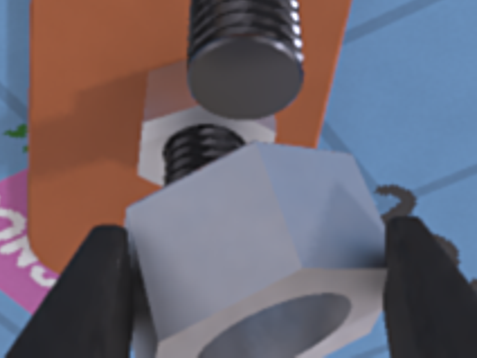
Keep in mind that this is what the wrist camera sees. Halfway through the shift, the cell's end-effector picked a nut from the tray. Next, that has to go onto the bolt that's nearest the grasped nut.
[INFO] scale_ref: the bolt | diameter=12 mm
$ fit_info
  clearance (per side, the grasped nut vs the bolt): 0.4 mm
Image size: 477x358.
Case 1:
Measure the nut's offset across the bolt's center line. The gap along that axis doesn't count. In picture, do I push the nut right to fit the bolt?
Yes
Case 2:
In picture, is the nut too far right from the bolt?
No
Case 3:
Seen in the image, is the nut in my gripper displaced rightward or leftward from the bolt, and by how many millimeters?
Leftward, 1.2 mm
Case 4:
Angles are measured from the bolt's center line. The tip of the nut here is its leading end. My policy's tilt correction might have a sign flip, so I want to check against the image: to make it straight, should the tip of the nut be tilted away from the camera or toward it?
The tip should be tilted away from the camera.
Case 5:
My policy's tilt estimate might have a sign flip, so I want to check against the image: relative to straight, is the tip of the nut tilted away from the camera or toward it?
The tip is tilted toward the camera.
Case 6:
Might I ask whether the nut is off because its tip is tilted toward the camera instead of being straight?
Yes
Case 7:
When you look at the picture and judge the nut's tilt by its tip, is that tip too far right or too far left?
The tip is too far left.
